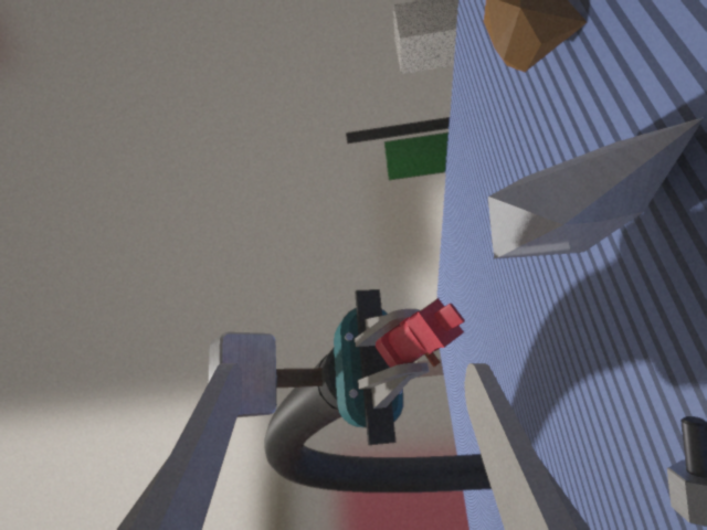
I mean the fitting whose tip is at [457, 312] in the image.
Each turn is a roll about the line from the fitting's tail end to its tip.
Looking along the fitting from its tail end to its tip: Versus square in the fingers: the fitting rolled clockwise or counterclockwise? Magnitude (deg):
Clockwise, 31°
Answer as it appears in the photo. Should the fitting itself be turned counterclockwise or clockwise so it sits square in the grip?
Clockwise
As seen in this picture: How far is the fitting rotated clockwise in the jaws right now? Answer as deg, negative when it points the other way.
-31
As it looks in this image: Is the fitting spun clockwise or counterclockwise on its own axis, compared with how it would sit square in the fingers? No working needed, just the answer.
Counterclockwise
